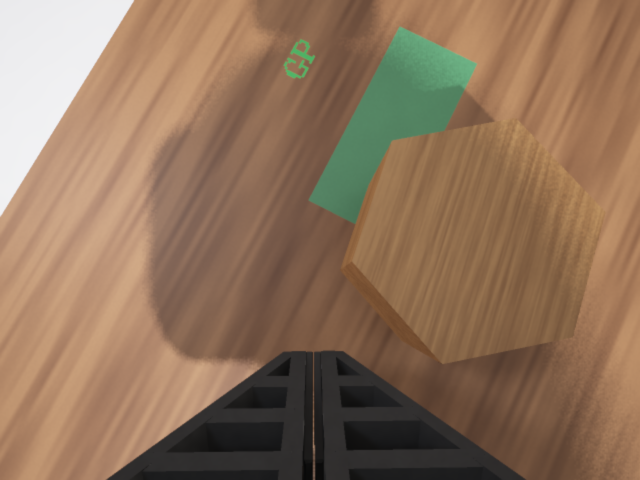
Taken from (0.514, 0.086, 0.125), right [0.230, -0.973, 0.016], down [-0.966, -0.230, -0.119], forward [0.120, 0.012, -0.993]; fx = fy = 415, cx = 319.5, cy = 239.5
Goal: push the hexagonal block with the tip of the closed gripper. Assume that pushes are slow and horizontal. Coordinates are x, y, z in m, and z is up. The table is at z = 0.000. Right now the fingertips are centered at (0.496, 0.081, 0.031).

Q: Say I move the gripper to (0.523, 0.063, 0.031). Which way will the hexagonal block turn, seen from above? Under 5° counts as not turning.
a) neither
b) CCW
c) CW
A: a

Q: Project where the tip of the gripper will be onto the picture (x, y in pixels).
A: (417, 275)

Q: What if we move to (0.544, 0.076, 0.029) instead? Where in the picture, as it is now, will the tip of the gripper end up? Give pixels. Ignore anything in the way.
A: (379, 175)
